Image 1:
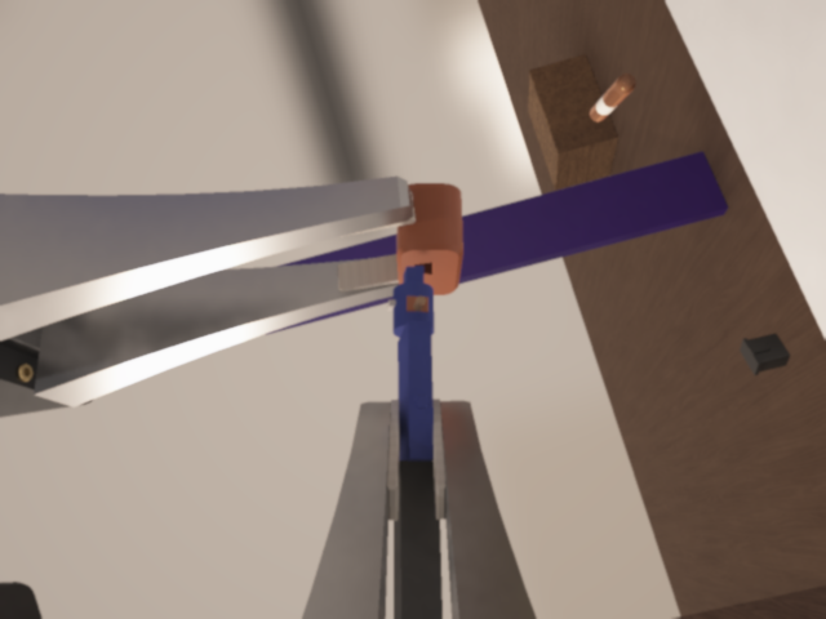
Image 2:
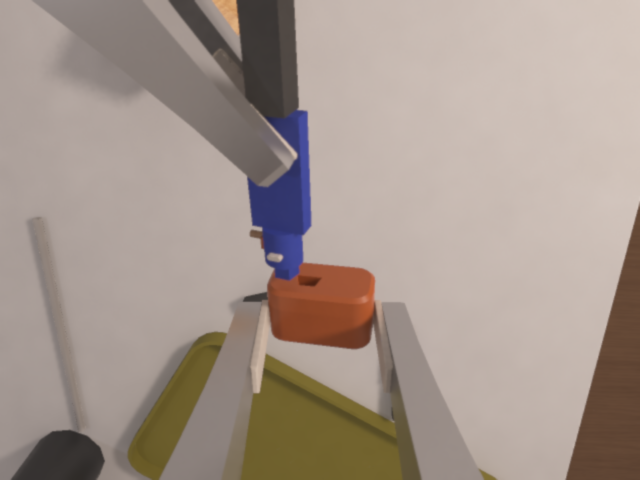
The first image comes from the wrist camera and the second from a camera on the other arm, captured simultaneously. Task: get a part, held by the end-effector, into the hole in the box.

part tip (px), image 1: [412, 270]
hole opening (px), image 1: [423, 268]
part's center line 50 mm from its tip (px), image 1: [416, 511]
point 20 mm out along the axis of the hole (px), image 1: [423, 352]
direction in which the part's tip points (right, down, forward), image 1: [-0.01, -0.92, 0.39]
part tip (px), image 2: [285, 275]
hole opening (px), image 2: [308, 280]
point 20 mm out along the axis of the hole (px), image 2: [305, 211]
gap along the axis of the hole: 2.9 mm
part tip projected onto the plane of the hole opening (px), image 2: [286, 284]
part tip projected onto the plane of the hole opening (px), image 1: [412, 258]

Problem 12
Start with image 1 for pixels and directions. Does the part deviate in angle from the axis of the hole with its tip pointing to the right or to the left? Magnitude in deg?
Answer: left, 0.9°

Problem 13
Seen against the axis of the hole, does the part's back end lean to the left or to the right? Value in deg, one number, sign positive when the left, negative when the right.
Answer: -0.9

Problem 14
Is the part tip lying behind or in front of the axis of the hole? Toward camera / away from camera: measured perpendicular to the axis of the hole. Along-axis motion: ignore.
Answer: in front

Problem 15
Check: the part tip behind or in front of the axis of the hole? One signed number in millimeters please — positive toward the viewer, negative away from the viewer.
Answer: +5.1

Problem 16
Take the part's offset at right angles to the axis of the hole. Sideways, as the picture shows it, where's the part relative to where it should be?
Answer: Too far left

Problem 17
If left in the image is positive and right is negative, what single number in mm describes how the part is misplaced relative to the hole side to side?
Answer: +2.4 mm

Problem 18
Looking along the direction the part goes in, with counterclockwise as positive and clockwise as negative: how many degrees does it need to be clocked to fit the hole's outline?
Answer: 10.7°

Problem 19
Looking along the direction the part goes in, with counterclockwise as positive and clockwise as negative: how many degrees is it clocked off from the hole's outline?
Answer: -10.7°

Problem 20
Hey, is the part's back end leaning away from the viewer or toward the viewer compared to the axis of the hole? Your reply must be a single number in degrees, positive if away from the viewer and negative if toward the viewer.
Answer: -0.3
